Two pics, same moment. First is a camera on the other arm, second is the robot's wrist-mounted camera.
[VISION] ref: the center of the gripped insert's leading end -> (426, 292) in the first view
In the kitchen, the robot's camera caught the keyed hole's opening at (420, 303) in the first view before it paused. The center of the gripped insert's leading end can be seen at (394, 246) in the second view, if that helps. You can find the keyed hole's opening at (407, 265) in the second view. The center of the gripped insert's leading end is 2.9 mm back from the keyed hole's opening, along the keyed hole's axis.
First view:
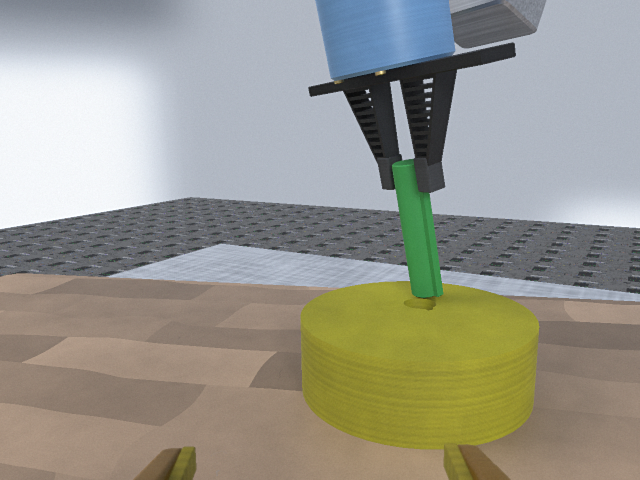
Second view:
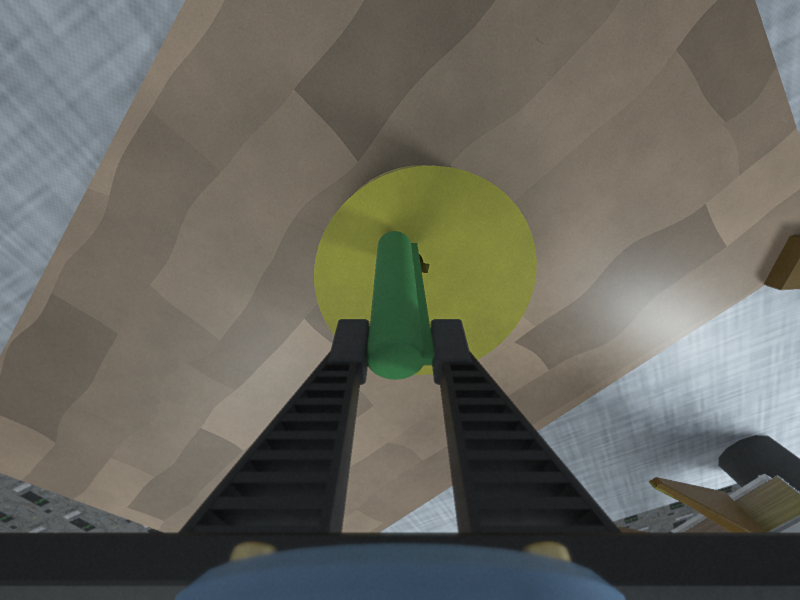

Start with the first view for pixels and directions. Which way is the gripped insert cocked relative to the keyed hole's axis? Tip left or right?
Right
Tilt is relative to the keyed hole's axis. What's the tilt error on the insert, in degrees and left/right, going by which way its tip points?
9° right
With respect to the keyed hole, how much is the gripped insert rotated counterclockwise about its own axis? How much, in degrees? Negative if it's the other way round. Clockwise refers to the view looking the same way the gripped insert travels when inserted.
9
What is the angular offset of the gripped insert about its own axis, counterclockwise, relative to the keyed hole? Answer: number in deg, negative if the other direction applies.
9
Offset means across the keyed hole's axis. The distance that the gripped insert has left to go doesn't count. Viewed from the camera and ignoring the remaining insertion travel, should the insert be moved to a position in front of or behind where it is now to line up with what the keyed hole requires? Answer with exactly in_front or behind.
in_front
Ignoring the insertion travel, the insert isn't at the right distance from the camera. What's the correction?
Bring it closer to the camera.
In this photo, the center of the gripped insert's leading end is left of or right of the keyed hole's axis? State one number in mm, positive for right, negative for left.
4
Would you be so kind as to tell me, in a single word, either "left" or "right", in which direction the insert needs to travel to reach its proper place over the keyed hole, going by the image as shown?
left
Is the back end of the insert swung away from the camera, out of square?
No
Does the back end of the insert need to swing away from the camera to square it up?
Yes
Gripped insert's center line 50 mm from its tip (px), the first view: (414, 208)
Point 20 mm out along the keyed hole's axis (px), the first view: (420, 268)
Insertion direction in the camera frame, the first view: [0.01, 0.98, 0.22]
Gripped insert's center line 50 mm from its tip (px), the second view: (395, 307)
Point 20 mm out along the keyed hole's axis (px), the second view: (409, 279)
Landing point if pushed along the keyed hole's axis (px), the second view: (394, 245)
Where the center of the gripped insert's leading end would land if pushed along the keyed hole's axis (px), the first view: (426, 296)
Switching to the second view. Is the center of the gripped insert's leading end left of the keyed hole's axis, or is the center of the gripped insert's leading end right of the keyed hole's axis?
Left
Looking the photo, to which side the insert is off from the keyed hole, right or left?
Left
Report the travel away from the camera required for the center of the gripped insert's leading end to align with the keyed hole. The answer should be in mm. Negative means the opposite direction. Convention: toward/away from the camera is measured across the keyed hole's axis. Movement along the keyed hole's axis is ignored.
12
